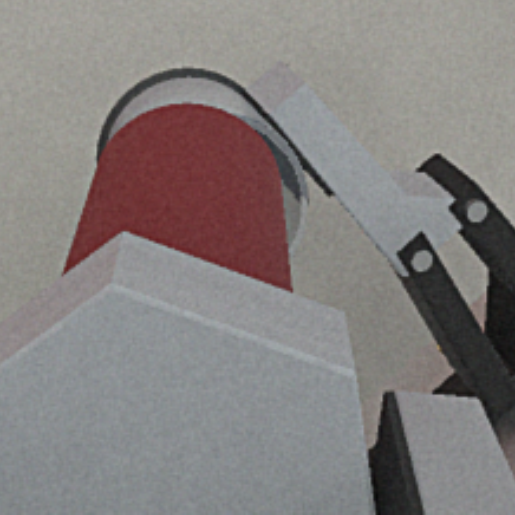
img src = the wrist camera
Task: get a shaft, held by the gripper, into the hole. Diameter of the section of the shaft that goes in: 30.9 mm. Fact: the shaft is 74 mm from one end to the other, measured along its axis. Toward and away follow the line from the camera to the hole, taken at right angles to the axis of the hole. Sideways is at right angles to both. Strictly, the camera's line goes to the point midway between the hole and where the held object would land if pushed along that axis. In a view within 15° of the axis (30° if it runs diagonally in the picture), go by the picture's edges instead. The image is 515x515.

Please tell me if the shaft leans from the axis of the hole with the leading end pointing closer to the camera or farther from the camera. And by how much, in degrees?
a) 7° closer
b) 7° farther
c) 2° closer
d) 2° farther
c
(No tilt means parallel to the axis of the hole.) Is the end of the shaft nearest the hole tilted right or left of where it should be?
right
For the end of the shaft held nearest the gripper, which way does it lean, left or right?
left
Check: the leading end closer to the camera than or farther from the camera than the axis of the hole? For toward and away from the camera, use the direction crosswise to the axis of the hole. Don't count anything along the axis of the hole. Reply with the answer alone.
closer
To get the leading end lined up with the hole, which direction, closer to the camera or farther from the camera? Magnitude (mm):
farther, 8.3 mm
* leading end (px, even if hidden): (187, 187)
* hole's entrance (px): (214, 209)
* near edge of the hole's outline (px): (174, 132)
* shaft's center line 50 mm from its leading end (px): (169, 367)
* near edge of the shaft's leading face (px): (151, 118)
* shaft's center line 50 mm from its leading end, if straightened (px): (248, 310)
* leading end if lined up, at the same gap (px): (222, 223)
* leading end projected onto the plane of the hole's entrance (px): (181, 174)
